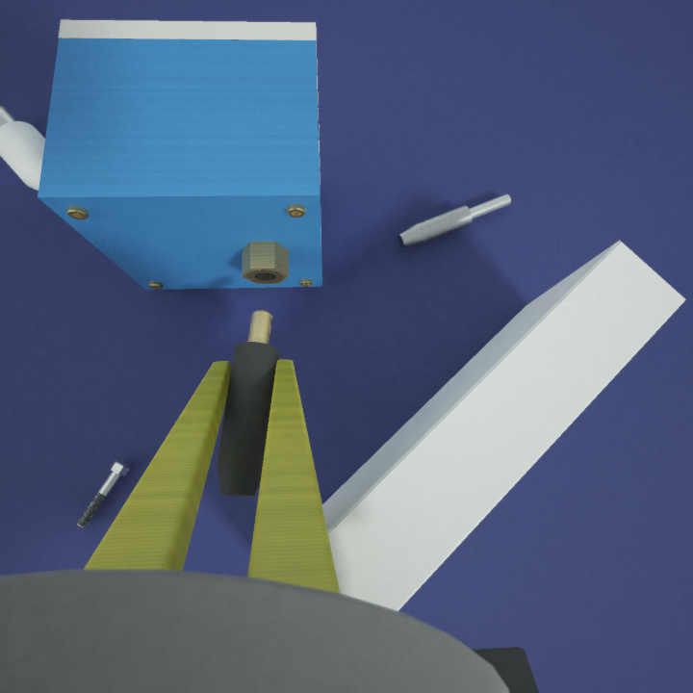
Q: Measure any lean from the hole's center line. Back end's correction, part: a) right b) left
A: a
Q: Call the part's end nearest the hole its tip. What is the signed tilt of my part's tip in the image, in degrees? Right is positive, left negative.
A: 6°
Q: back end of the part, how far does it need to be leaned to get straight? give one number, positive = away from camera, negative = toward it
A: +8°
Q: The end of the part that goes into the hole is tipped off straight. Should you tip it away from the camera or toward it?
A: toward
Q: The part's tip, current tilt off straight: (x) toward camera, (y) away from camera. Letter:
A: y
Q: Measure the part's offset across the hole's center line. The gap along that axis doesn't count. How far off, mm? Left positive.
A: 1 mm
